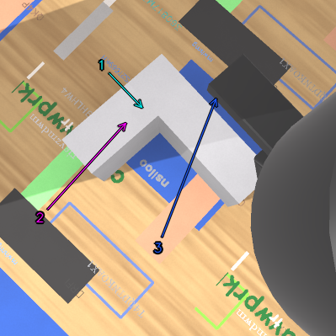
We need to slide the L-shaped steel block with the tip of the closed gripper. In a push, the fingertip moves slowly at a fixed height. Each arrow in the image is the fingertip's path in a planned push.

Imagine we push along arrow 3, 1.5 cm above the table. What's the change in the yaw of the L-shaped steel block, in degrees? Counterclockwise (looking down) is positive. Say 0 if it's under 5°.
44

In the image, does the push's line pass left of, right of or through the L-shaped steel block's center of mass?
Right of it

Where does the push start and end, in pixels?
From [162, 236] to [215, 98]
